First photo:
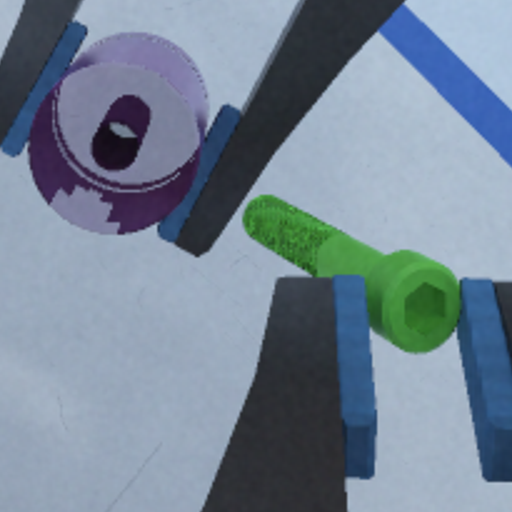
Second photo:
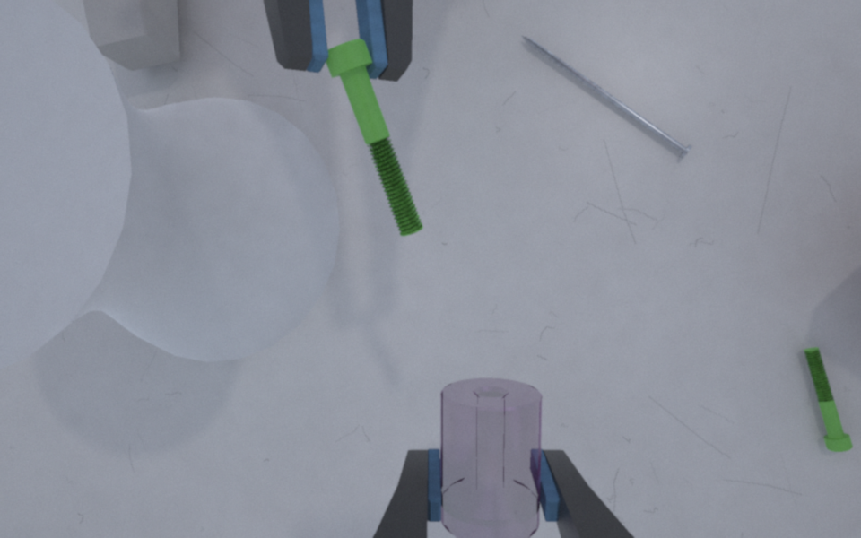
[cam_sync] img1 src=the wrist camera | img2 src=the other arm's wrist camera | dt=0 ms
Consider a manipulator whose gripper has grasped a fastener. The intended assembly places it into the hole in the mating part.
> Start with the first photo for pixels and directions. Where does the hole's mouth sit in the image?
(113, 149)
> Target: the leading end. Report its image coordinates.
(263, 217)
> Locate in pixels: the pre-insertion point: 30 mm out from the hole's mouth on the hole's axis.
(77, 225)
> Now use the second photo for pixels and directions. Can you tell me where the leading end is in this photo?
(412, 231)
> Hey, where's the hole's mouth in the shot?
(490, 391)
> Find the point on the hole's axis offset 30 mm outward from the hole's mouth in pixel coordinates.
(492, 217)
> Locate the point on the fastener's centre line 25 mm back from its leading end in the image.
(352, 70)
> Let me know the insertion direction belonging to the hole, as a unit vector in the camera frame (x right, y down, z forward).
[0.00, 0.99, 0.10]
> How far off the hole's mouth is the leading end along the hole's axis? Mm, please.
28 mm
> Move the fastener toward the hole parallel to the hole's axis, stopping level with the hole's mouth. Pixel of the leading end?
(412, 405)
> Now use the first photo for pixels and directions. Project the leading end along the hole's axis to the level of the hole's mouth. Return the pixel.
(264, 148)
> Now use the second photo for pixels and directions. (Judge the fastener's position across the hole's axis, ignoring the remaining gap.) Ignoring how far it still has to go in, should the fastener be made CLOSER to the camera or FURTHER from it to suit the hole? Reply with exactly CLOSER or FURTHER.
FURTHER
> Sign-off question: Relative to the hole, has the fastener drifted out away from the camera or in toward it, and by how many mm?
In toward the camera, 8 mm
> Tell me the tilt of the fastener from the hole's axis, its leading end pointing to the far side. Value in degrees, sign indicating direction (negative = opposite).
13
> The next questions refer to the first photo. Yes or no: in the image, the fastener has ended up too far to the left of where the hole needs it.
No
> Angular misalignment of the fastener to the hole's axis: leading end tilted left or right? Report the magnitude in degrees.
left, 23°
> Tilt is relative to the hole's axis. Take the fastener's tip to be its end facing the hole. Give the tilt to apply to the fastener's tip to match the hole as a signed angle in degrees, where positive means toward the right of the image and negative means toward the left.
+23°
